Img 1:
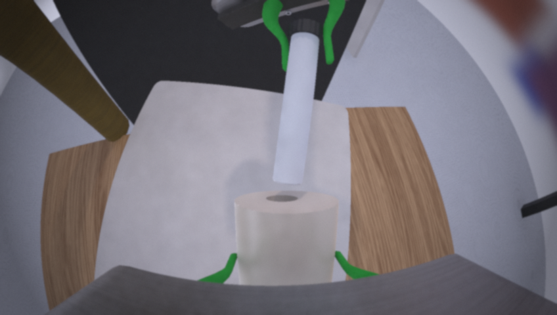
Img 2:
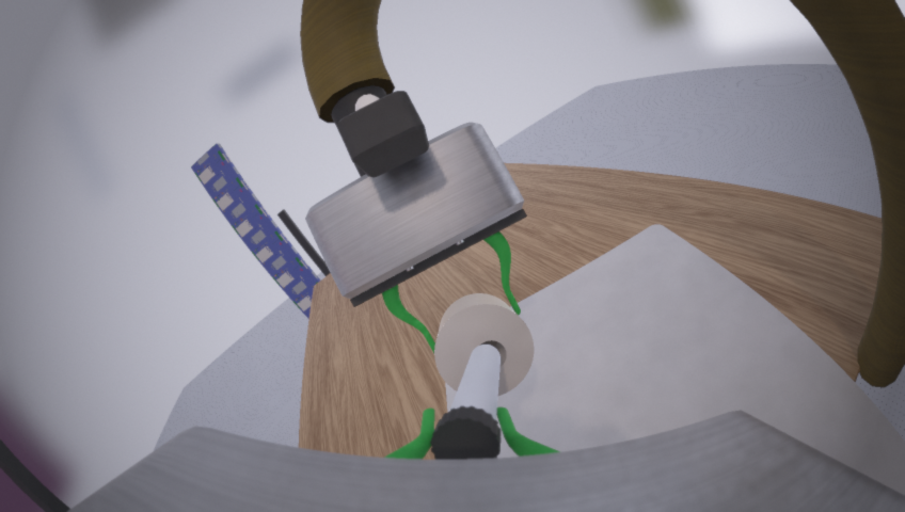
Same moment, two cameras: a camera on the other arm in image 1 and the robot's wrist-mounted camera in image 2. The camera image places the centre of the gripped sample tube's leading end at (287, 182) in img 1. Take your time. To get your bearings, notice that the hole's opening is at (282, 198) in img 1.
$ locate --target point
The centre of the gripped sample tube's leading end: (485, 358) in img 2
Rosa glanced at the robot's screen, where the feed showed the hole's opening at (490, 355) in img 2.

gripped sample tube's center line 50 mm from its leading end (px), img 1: (299, 92)
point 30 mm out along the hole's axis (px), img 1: (282, 145)
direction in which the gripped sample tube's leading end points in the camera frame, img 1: [-0.13, 0.99, 0.08]
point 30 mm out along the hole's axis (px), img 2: (496, 373)
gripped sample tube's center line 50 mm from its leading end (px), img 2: (477, 393)
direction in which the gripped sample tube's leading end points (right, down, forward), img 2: [0.16, 0.01, 0.99]
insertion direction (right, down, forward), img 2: [0.01, 0.00, 1.00]
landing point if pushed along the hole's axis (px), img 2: (484, 353)
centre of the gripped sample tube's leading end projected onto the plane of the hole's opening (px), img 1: (287, 199)

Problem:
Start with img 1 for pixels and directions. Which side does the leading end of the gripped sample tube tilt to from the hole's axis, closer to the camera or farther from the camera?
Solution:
farther

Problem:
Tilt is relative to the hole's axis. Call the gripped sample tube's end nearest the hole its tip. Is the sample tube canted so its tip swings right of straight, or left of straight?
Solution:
Left

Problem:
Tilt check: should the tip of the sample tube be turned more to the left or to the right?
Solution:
right

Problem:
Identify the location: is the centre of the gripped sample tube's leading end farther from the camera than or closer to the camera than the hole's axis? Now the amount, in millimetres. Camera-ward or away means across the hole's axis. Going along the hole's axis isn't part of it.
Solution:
closer, 3.1 mm

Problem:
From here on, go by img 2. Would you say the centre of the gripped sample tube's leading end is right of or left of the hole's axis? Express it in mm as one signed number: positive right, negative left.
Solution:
-3.2

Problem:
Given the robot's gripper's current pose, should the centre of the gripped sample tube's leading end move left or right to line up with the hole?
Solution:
right

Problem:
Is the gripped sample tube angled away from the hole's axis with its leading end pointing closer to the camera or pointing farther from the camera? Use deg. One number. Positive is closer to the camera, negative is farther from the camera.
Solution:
-3

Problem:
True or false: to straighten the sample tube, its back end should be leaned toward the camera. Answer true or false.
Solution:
false
